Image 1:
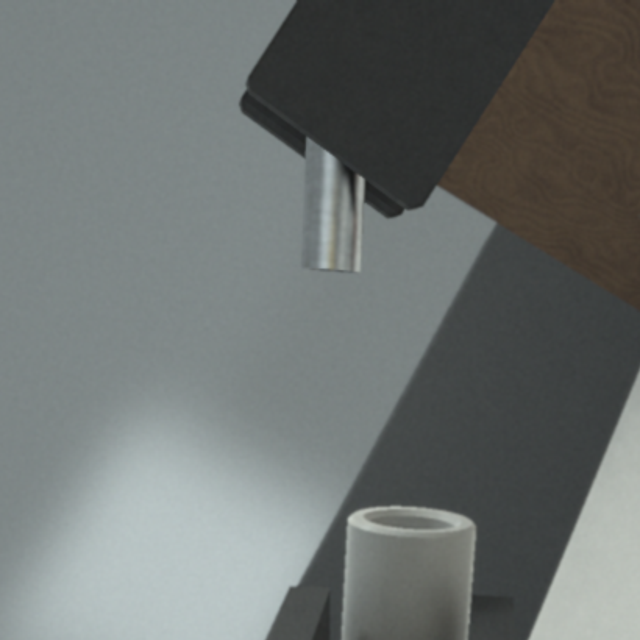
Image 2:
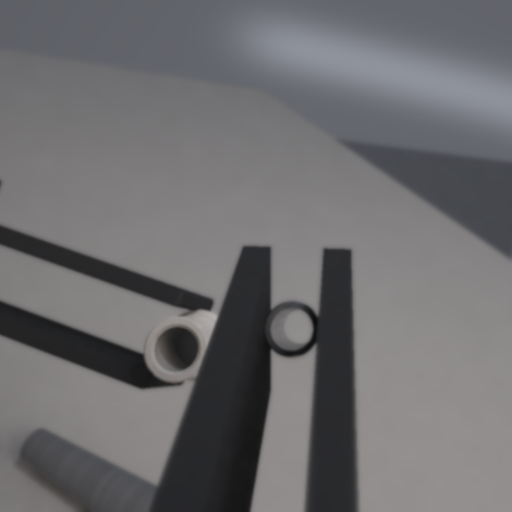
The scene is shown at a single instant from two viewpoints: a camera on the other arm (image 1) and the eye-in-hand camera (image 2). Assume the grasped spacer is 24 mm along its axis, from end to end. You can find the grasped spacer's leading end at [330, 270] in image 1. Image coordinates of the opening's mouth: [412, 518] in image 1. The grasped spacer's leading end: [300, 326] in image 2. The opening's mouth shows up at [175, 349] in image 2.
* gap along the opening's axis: 25.2 mm
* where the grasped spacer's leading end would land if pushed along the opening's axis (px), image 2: [306, 324]

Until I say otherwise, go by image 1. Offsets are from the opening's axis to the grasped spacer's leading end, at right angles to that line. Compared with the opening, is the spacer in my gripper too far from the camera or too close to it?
It's too far from the camera.
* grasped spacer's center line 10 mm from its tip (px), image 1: [334, 185]
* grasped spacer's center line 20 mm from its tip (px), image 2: [293, 328]
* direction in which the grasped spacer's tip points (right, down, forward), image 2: [-0.02, 0.19, 0.98]
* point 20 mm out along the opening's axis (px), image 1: [425, 319]
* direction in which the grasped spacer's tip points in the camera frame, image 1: [-0.07, 0.99, 0.15]
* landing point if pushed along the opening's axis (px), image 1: [320, 474]
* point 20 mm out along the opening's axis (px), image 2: [148, 354]
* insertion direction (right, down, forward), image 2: [-0.02, 0.19, 0.98]

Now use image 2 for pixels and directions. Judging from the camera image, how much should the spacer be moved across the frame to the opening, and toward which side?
26.0 mm toward the left

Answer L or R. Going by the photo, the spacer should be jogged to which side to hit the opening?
L

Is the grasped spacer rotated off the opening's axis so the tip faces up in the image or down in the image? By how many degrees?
0°
